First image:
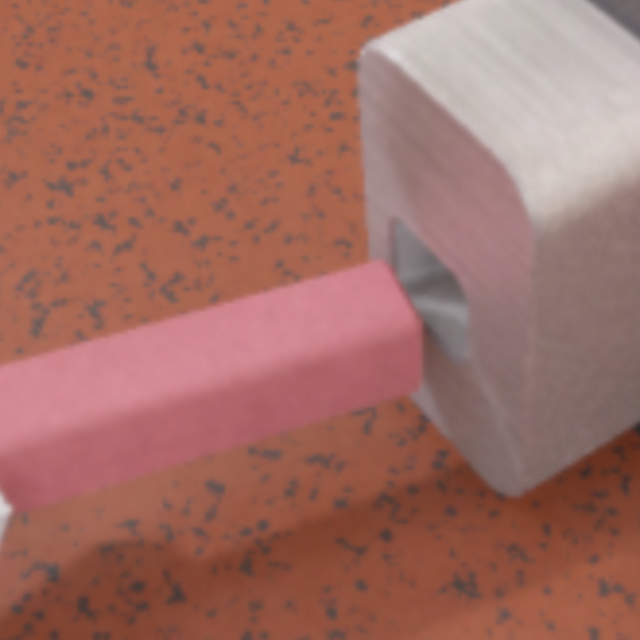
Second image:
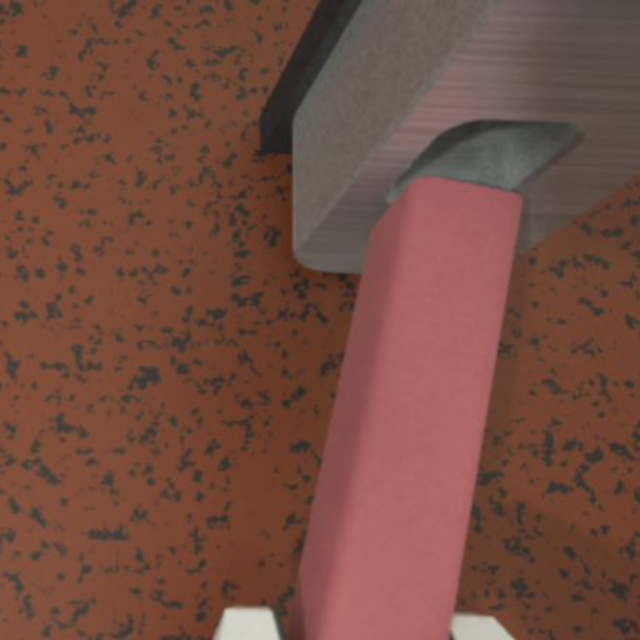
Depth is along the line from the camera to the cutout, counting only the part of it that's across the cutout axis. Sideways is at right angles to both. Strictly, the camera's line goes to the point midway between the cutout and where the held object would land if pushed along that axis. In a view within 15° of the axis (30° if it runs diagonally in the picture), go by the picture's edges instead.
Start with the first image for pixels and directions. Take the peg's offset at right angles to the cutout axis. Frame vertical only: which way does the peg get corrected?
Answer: Toward the top

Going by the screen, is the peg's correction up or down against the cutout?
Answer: The correction is up on the screen.

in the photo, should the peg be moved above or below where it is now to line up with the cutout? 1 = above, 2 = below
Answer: 1

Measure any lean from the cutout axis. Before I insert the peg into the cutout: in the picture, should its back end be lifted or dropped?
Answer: Dropped

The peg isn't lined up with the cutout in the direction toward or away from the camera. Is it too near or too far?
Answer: Too far

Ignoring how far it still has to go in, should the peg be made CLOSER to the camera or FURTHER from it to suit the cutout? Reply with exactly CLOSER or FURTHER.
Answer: CLOSER

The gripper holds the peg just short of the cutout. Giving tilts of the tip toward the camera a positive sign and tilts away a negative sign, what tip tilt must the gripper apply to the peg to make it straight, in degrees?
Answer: -6°

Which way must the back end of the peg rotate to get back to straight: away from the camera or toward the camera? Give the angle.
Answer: Toward the camera, 6°

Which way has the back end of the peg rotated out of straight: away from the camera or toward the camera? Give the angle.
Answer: Away from the camera, 6°
